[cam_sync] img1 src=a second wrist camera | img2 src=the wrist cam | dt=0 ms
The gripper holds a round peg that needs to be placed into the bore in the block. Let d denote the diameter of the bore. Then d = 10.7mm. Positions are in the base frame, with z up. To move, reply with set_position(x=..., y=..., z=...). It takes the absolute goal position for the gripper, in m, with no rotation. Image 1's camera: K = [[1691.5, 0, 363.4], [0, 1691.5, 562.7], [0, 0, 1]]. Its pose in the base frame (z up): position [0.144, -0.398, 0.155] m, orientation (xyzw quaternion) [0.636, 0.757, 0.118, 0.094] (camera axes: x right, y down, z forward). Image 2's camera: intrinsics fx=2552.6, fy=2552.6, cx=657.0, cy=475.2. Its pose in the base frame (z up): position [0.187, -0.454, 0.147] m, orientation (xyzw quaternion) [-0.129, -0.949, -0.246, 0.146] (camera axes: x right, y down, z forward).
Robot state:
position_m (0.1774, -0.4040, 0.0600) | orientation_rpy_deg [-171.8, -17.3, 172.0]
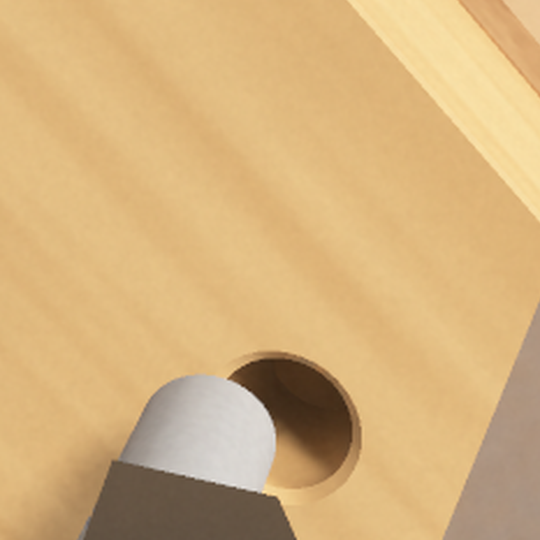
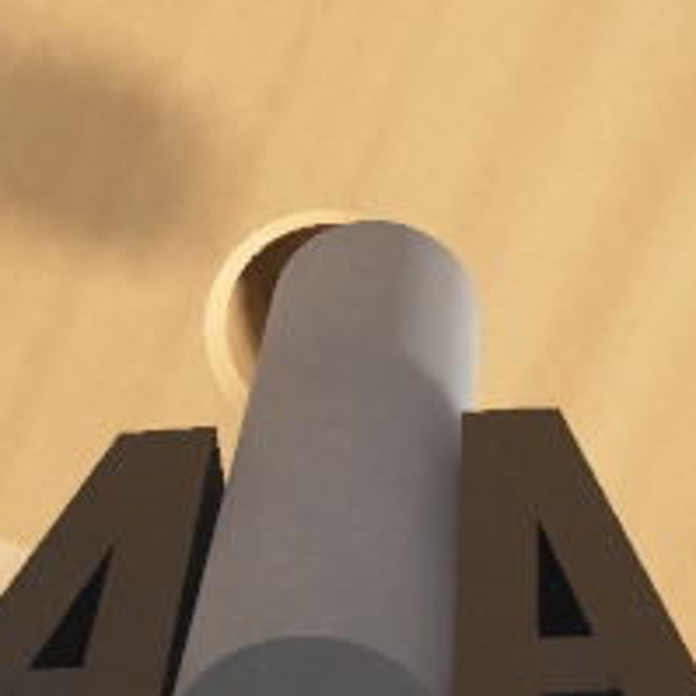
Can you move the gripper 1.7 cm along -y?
set_position(x=0.1774, y=-0.4210, z=0.0600)
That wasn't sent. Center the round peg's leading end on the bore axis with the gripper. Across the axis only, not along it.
set_position(x=0.1807, y=-0.4011, z=0.0597)
